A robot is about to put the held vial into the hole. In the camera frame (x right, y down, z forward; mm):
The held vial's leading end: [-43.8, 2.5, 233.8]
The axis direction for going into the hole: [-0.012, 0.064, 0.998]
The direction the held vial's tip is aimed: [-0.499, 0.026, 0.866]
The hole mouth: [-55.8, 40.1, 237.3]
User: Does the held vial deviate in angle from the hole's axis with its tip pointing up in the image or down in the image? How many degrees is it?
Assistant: Up, 2°

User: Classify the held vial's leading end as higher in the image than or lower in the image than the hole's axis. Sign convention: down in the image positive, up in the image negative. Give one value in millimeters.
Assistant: -37

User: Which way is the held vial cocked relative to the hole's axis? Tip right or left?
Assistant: Left

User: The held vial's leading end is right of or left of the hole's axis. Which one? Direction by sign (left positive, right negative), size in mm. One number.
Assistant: -12
